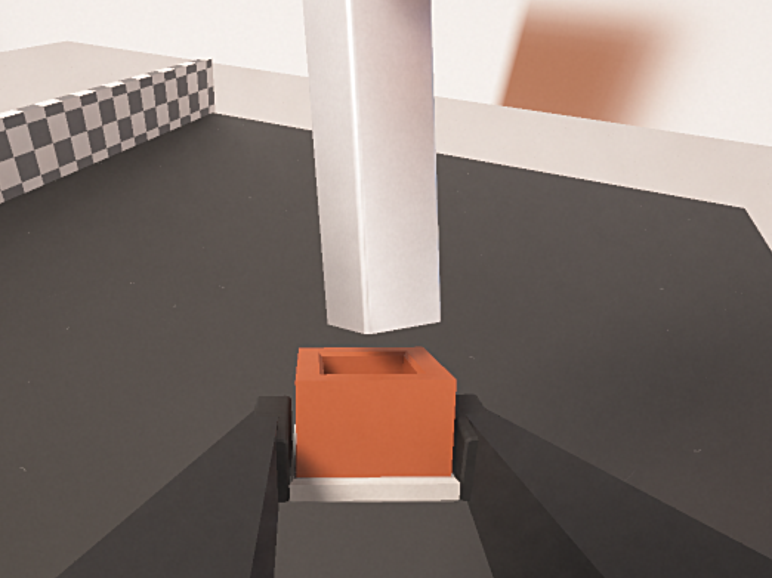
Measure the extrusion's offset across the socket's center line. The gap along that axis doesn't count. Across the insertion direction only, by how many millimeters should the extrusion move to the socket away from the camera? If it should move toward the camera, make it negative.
-5 mm

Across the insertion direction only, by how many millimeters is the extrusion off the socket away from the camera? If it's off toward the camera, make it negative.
+5 mm

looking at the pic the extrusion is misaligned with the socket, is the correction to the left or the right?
to the left

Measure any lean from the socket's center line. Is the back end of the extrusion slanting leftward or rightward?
It slants leftward.

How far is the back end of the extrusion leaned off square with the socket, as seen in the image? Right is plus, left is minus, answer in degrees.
-4.3°

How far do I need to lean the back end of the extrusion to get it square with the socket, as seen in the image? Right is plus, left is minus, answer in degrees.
4.3°
